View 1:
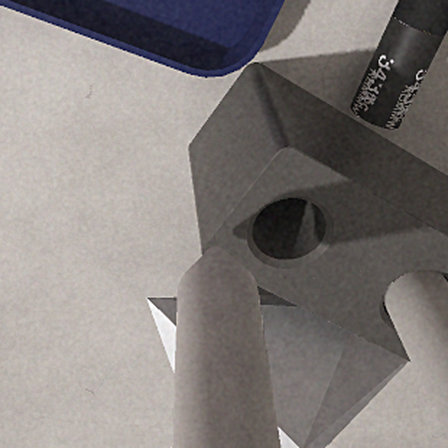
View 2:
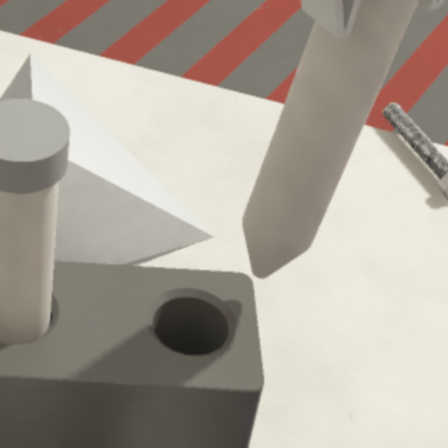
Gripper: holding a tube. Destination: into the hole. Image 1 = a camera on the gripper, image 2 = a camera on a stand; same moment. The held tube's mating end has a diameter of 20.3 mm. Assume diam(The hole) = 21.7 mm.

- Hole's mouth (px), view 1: (290, 233)
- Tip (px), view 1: (215, 254)
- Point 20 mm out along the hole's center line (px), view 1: (305, 278)
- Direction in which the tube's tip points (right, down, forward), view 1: [0.03, -0.34, 0.94]
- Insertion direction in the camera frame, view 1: [-0.04, -0.43, 0.90]
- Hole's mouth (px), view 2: (191, 321)
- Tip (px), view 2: (260, 272)
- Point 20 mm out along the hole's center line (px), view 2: (199, 272)
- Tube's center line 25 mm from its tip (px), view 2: (284, 212)
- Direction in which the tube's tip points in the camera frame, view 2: [-0.16, 0.74, 0.66]
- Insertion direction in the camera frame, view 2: [-0.05, 0.77, 0.63]
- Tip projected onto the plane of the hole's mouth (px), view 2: (255, 294)
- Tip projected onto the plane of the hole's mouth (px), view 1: (212, 234)

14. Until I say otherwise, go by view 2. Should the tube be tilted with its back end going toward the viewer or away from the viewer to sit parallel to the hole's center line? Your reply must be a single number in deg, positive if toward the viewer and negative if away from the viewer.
-1

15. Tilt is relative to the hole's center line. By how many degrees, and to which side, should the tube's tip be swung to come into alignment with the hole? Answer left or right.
7 degrees, right

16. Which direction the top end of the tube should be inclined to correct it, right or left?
It should be inclined to the left.

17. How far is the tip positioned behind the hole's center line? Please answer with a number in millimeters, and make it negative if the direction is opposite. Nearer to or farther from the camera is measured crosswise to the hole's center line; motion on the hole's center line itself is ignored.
16

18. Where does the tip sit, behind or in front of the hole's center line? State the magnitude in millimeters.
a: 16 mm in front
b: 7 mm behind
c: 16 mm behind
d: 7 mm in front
c
